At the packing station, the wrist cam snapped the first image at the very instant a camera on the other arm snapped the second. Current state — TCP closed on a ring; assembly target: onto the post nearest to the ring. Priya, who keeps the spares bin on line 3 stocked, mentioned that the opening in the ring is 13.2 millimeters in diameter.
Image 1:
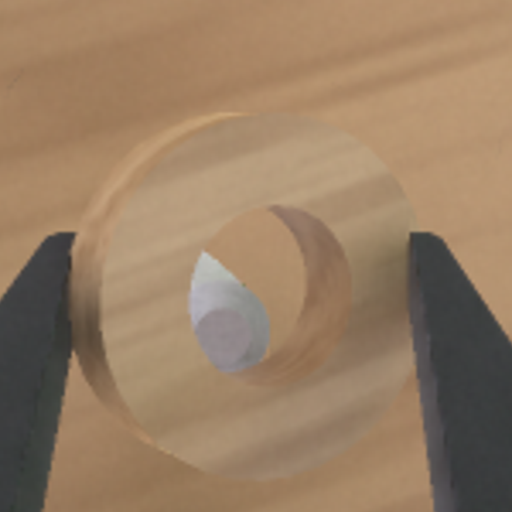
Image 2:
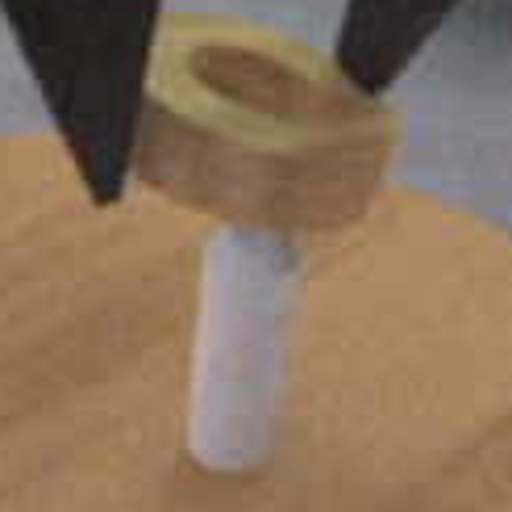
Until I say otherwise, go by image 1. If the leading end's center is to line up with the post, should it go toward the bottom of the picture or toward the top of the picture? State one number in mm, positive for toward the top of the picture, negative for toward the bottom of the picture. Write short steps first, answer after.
Leading end at (229, 285), post at (222, 336)
Gap along the axis ≈ 5.6 mm
Pushed straight on, it lands at (219, 276)
Its miss has a component of 60.5 px toward the top of the picture
Scale that way ≈ 12.48 px/mm
Offset = 60.5 / 12.48 = 4.8 mm
Answer: -4.8
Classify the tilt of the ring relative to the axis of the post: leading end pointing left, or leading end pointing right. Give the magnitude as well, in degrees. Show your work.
Leading end at (229, 285)
10 mm back along its center line: (291, 301)
If it were straight, that would be at (251, 305)
The difference has a component of 40.9 px right
At about 14.07 px/mm, that's 40.9 / 14.07 = 2.9 mm
Its back end leans asin(2.9 / 10) = 17° that way, so its leading end points left
Answer: 17° left
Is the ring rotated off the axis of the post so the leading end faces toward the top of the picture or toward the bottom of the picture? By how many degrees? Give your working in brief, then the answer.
Leading end at (229, 285)
10 mm back along its center line: (291, 301)
If it were straight, that would be at (251, 305)
The difference has a component of 2.7 px toward the top of the picture
At about 14.2 px/mm, that's 2.7 / 14.2 = 0.2 mm
Its back end leans asin(0.2 / 10) = 1° that way, so its leading end points toward the bottom of the picture
Answer: 1° down
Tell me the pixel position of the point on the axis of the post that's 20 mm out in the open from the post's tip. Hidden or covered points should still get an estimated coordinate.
(265, 387)
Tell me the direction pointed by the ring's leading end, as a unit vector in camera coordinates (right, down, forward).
[-0.45, -0.02, 0.89]
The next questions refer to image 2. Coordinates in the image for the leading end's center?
(230, 153)
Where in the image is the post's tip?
(253, 234)
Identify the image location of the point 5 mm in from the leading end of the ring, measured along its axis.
(249, 104)
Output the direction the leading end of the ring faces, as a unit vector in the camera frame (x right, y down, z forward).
[-0.33, 0.84, 0.43]
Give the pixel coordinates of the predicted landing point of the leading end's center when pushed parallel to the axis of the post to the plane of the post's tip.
(225, 203)
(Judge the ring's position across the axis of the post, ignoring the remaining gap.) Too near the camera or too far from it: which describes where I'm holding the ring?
Too far from it.
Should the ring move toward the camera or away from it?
toward
